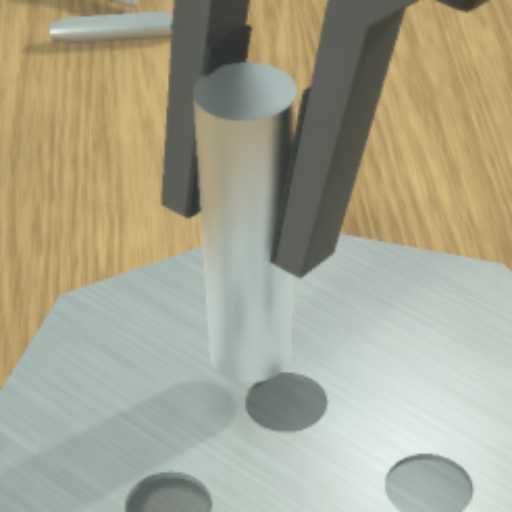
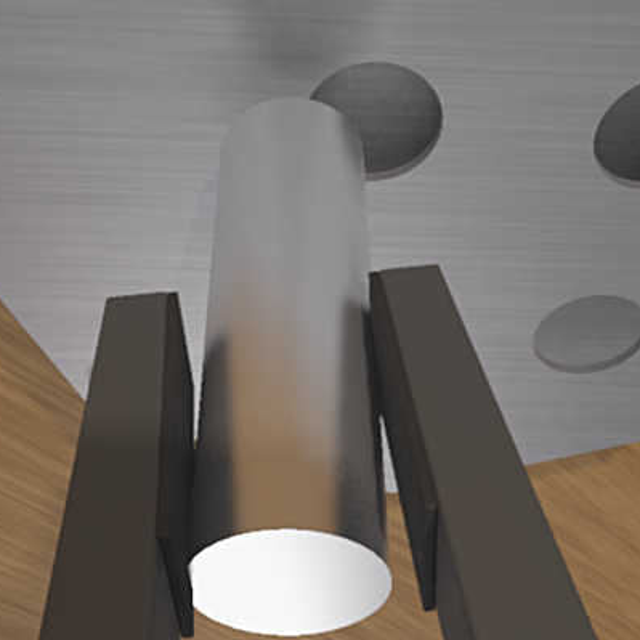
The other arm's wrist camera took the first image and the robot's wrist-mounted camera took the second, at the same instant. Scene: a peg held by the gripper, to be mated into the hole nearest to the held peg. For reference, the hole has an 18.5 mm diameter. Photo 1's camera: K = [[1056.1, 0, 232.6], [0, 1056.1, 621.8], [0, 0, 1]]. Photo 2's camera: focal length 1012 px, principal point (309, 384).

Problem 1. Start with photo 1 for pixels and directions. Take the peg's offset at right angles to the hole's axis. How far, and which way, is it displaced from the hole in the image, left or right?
8 mm left
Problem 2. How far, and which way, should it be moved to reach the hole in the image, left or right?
8 mm right
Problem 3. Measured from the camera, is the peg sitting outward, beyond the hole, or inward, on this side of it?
Outward
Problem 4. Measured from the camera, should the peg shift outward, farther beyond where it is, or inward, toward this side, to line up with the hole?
Inward
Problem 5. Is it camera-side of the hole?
No.
